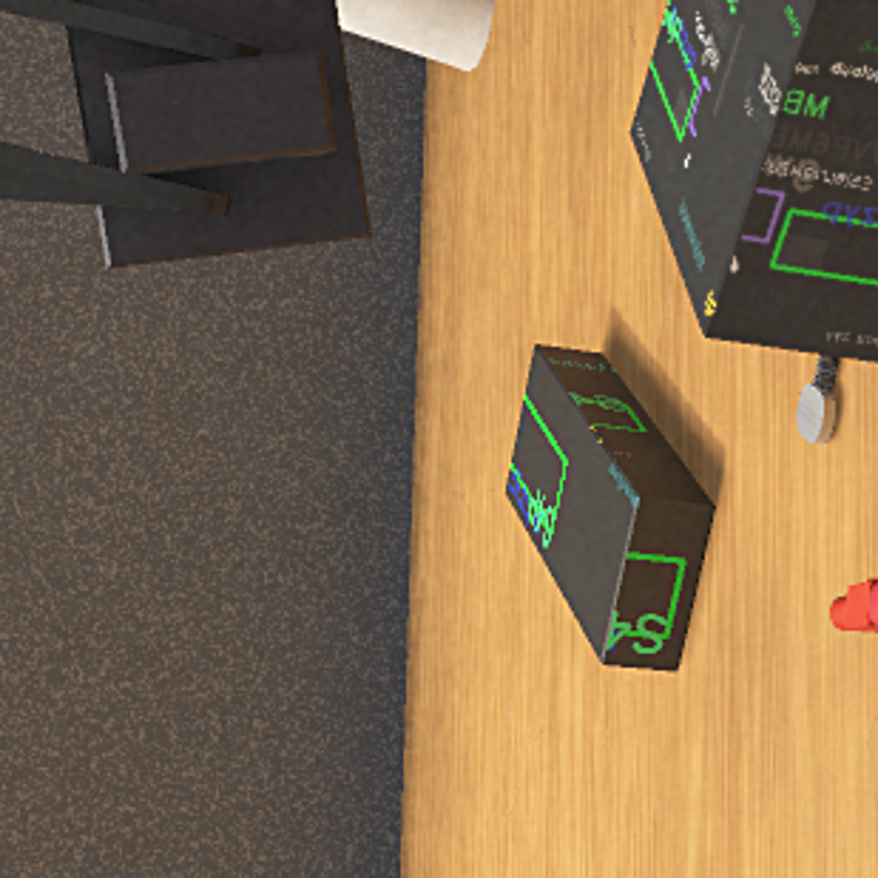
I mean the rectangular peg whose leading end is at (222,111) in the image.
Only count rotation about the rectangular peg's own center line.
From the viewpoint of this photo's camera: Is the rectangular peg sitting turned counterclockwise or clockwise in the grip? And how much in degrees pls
Counterclockwise, 20.1°
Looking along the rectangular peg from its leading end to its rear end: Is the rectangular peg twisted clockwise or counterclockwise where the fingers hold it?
Counterclockwise
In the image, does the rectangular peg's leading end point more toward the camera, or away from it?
Toward
